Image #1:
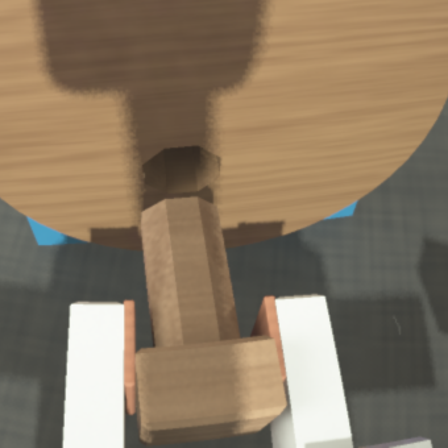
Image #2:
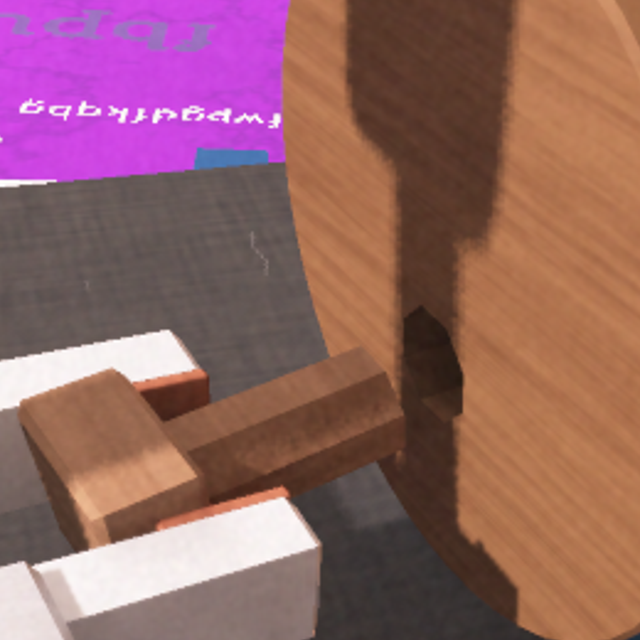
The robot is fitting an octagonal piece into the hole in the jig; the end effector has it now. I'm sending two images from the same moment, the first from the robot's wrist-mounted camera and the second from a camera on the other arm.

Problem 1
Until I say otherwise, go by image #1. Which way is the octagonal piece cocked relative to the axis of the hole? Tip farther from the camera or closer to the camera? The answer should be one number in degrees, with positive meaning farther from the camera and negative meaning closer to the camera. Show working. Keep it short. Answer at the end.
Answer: If it were straight, the octagonal piece would be seen about 58° from end-on
It's seen about 62° from end-on
Its rear end leans 62 - 58 = 4° farther from the camera, so its tip points closer to the camera
Answer: -4
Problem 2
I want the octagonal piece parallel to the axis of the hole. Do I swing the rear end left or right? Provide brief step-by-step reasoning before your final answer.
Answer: Tip at (178, 216)
30 mm back along its center line: (201, 382)
If it were straight, that would be at (194, 380)
The difference has a component of 6.2 px right
At about 6.6 px/mm, that's 6.2 / 6.6 = 0.9 mm
Its rear end leans asin(0.9 / 30) = 2° that way, so its tip points left
Answer: left
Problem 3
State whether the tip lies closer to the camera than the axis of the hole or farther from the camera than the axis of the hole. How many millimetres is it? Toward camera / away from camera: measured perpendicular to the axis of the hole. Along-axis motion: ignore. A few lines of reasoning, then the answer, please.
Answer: Image #1: tip at (178, 216), hole at (182, 170)
Image #2: tip at (375, 400), hole at (432, 365)
Let g be the gap along the axis, d the offset away from image #1's camera, and s the offset to the right in image #1
s ≈ -1.5 mm
In image #1 it looks 8.0 mm out along the axis: 0.81 g + 0.59 d = 8.0
In image #2 it looks 1.9 mm across the axis (down is positive): 0.81 d + 0.59 s = 1.9
Solving: g = 7.4 mm, d = 3.4 mm
Answer: farther, 3.4 mm
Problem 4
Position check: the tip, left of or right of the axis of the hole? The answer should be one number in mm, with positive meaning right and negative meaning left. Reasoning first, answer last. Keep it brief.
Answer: Tip at (178, 216), hole at (182, 170)
Gap along the axis ≈ 7.4 mm
Pushed straight in, it lands at (175, 182)
Its miss has a component of 8.2 px left
Scale that way ≈ 5.53 px/mm
Offset = 8.2 / 5.53 = 1.5 mm
Answer: -1.5
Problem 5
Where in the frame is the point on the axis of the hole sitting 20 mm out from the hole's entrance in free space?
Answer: (193, 270)
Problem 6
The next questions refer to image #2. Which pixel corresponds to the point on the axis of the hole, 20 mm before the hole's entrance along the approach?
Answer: (284, 412)
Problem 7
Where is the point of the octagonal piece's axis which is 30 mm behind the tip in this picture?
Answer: (145, 496)
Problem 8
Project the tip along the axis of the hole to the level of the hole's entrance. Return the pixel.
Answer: (426, 383)
